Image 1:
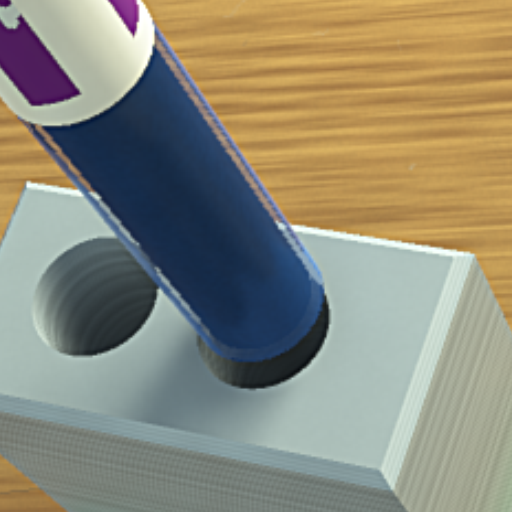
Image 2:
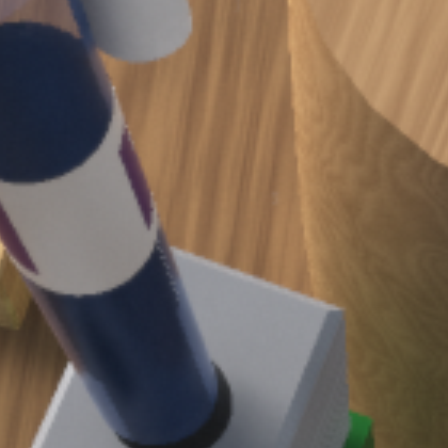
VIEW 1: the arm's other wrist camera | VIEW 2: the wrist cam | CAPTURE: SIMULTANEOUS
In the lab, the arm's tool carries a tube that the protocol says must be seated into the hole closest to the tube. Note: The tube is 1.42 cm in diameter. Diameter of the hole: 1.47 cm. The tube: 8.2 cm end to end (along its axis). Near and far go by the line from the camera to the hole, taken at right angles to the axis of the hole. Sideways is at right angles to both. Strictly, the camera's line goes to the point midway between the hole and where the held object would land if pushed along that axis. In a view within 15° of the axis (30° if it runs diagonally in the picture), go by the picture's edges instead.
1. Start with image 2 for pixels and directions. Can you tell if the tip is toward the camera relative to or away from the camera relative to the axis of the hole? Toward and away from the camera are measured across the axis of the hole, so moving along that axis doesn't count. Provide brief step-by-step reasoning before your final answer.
Image 2: tip at x=157, y=390, hole at x=169, y=402
Image 1: tip at x=263, y=307, hole at x=263, y=326
Let g be the gap along the axis, d the offset away from image 2's camera, and s the offset to the right in image 2
s ≈ -0.9 mm
In image 2 it looks 1.7 mm out along the axis: 0.41 g + 0.91 d = 1.7
In image 1 it looks 1.6 mm out along the axis: 0.58 g - 0.2 d - 0.79 s = 1.6
Solving: g = 1.9 mm, d = 1.0 mm
Final answer: away
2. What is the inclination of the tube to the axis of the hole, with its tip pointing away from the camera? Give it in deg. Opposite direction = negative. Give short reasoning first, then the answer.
Tip at x=157, y=390
50 mm back along its center line: x=57, y=174
If it were straight, that would be at x=82, y=157
The difference has a component of 11.1 px toward the camera
At about 10.52 px/mm, that's 11.1 / 10.52 = 1.1 mm
Its upper end leans asin(1.1 / 50) = 1° that way, so its tip points away from the camera
Final answer: +1
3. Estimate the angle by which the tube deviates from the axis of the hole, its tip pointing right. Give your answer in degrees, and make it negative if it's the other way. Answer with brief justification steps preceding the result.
Tip at x=157, y=390
50 mm back along its center line: x=57, y=174
If it were straight, that would be at x=82, y=157
The difference has a component of 29.2 px left
At about 11.61 px/mm, that's 29.2 / 11.61 = 2.5 mm
Its upper end leans asin(2.5 / 50) = 3° that way, so its tip points right
Final answer: +3
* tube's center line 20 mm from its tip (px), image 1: x=182, y=198
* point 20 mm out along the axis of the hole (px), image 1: x=189, y=226
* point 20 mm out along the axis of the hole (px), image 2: x=145, y=326
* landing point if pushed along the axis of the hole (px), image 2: x=159, y=396
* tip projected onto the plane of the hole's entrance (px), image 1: x=269, y=315
